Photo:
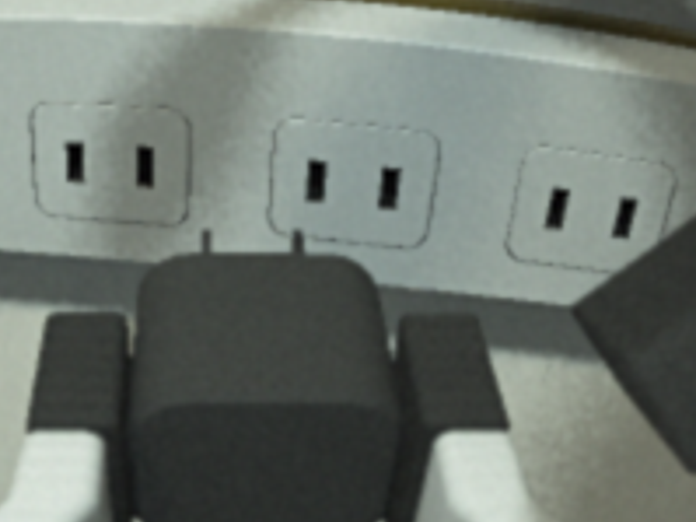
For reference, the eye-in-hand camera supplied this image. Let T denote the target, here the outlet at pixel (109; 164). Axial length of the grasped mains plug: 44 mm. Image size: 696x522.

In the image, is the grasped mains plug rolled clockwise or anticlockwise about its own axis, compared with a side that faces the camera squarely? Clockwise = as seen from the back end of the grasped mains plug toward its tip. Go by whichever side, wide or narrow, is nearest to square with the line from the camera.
clockwise

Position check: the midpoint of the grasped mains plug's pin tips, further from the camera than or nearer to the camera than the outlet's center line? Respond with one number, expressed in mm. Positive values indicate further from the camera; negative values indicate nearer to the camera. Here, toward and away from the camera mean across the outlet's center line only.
-12.7

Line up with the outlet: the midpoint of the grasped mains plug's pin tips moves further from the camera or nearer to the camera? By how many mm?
12.7 mm further

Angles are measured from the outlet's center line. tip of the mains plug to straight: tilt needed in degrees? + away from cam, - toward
+4°

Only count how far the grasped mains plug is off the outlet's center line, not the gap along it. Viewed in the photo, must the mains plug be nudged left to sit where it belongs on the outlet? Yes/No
Yes

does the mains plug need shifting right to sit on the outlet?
no
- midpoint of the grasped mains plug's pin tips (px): [251, 245]
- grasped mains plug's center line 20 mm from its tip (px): [256, 336]
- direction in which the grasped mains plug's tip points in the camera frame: [0.00, -0.68, 0.73]
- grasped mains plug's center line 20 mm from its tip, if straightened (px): [235, 321]
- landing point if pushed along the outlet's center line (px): [270, 155]
